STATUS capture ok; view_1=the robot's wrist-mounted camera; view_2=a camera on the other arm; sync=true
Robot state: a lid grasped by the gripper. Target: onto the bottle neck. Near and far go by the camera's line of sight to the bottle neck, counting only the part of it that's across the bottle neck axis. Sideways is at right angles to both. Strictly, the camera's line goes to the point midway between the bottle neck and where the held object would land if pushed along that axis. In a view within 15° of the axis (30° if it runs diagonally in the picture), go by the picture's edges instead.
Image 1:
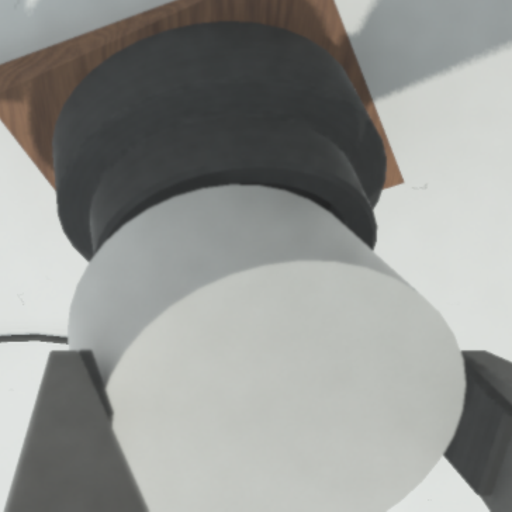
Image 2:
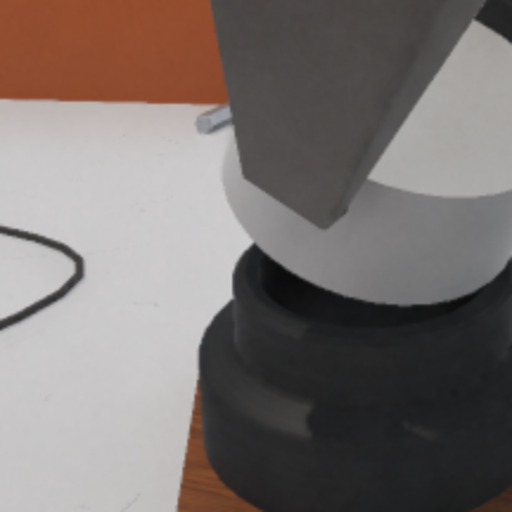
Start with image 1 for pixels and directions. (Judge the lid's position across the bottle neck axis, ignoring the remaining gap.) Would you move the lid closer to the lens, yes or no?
Yes
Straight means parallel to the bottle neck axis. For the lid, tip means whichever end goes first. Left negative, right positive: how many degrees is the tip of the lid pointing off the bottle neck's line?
-12.2°
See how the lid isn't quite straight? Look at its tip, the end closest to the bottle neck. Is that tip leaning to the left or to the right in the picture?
Left
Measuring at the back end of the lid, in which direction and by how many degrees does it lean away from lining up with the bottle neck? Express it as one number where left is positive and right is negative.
-12.2°
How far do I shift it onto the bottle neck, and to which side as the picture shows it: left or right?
5.4 mm to the right
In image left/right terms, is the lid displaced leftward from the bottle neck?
Yes
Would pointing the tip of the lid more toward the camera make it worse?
No
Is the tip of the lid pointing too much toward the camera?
No
